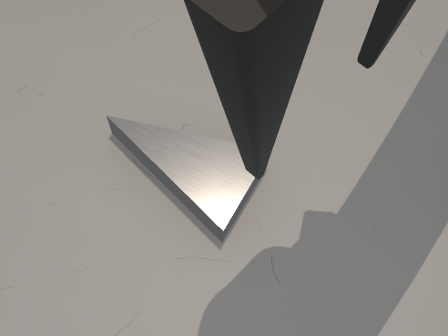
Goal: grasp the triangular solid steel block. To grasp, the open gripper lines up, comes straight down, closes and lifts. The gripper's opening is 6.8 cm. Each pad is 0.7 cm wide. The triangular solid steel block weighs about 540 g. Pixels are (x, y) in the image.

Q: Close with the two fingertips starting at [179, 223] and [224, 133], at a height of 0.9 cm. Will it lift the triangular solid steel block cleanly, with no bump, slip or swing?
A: Yes
